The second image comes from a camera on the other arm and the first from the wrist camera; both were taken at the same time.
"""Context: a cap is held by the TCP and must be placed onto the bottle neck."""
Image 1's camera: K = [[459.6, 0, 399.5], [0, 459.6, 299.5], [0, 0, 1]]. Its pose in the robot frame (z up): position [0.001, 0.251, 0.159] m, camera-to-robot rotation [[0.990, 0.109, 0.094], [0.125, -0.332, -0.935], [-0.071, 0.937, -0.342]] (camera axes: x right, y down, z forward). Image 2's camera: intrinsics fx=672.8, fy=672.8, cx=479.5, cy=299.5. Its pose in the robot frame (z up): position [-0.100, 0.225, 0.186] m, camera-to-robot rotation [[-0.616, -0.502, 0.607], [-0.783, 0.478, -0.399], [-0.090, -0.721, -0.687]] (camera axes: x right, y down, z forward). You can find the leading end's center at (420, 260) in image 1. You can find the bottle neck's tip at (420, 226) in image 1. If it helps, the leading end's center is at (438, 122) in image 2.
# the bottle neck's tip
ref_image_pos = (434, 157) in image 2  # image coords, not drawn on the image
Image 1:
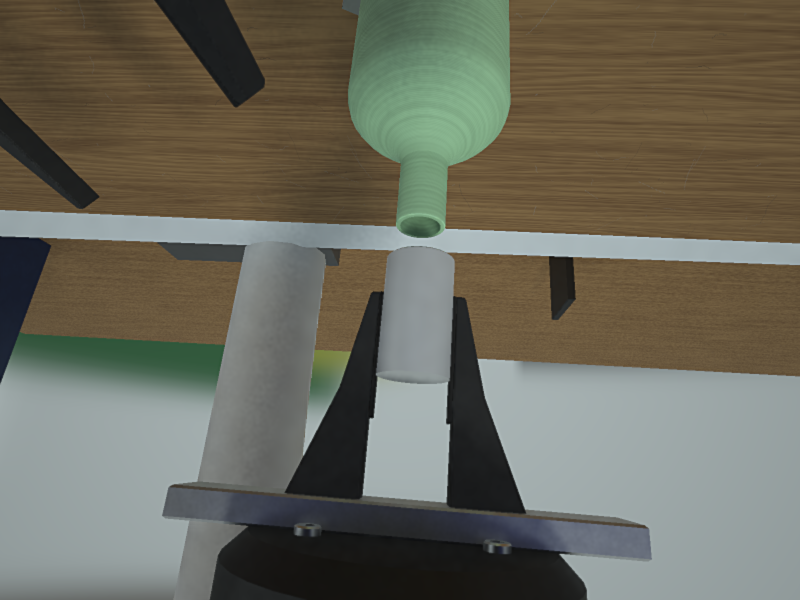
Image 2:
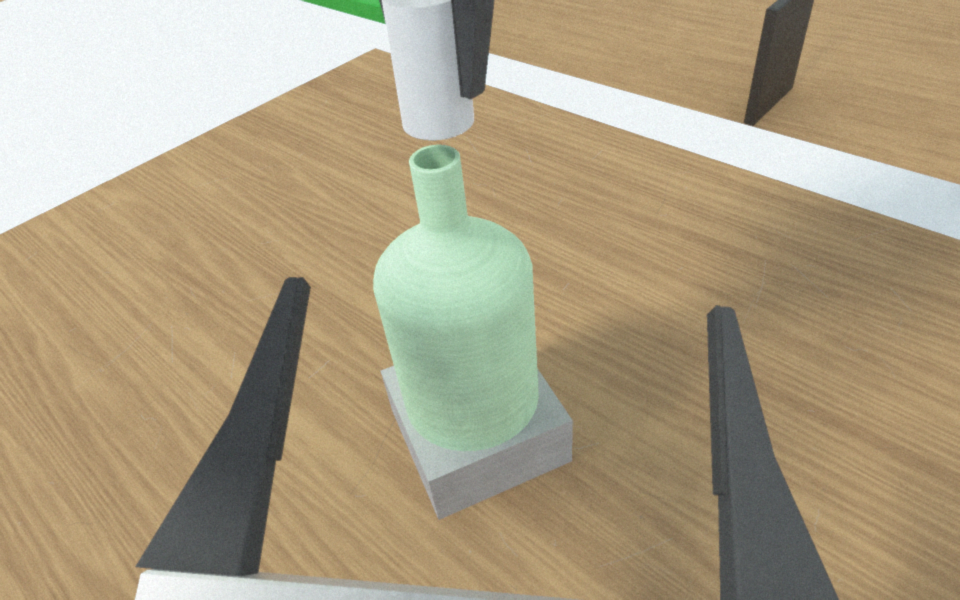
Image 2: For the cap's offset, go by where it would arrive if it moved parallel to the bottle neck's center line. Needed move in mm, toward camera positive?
2 mm
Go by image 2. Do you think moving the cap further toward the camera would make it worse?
No
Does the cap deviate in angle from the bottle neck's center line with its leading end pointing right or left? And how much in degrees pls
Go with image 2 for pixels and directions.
1.1 deg left
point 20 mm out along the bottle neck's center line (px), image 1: (415, 308)
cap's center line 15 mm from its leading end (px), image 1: (416, 321)
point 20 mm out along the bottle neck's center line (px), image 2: (421, 72)
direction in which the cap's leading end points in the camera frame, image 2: [0.07, 0.73, 0.68]
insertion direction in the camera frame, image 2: [0.09, 0.72, 0.69]
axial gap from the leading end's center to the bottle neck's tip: 0.007 m
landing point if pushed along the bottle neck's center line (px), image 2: (442, 150)
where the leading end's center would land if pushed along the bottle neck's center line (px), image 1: (422, 233)
